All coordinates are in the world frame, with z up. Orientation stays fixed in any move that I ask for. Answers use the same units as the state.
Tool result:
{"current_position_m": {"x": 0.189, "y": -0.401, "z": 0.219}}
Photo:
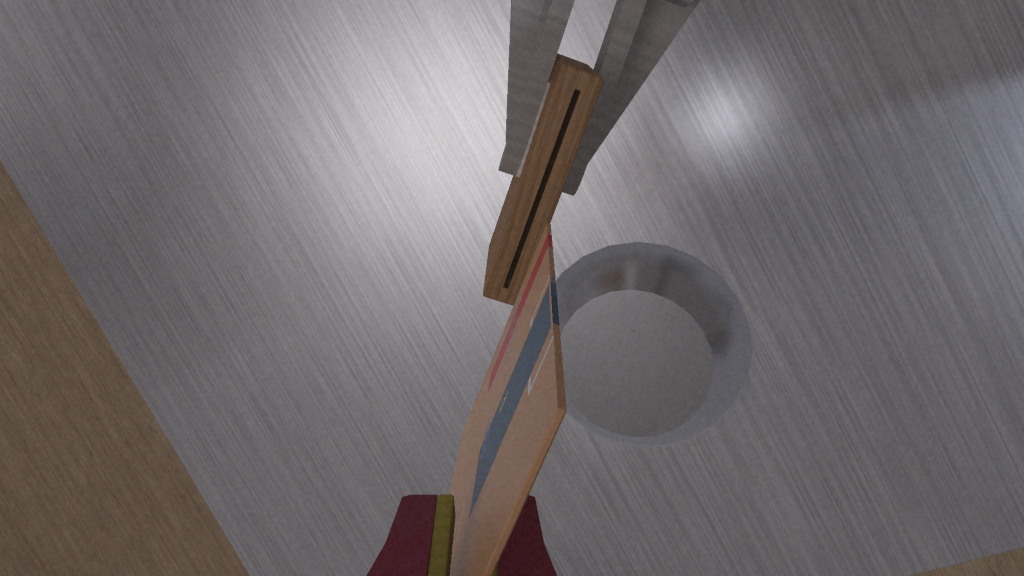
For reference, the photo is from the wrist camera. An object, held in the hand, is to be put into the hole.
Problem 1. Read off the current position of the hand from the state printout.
{"x": 0.189, "y": -0.401, "z": 0.219}

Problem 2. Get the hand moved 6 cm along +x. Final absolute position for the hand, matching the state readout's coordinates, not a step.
{"x": 0.249, "y": -0.401, "z": 0.219}
